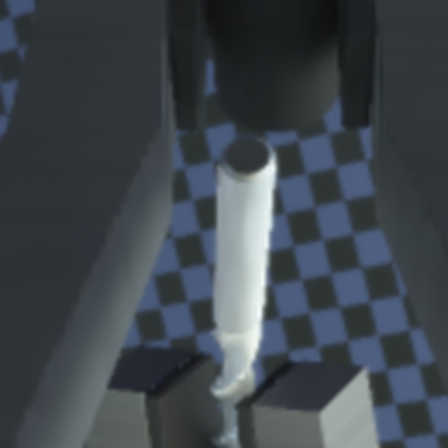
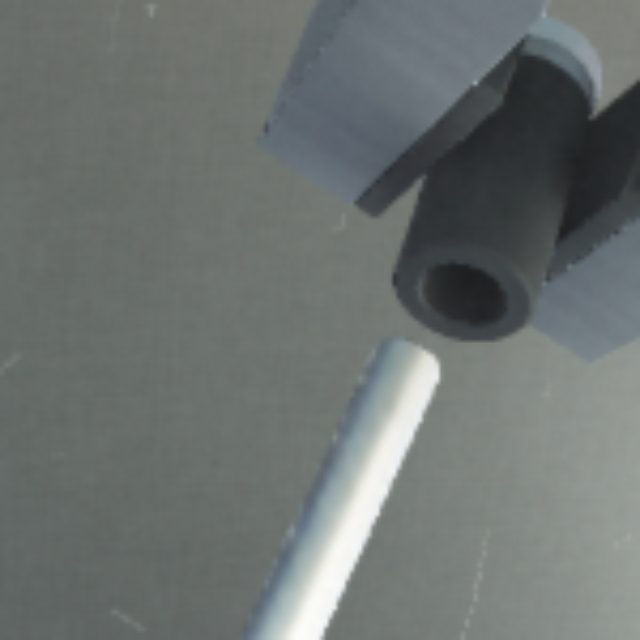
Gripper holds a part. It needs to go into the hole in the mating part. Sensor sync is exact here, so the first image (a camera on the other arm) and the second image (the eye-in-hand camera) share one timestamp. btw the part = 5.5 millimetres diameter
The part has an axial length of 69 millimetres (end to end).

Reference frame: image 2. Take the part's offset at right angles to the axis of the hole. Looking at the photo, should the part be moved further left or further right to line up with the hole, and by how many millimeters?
Further right, 2.6 mm
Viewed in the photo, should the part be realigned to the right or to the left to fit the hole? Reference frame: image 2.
Right
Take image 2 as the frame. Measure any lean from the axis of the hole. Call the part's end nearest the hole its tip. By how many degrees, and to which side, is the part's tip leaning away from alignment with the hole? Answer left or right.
7 degrees, right
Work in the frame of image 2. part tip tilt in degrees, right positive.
7
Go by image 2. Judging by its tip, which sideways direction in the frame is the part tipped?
Right
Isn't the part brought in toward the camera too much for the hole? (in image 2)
Yes
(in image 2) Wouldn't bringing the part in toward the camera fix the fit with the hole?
No
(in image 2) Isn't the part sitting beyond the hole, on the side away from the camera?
No
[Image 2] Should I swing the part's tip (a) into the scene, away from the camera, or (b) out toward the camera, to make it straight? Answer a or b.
a
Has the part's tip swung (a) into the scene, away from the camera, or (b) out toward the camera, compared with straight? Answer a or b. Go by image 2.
b
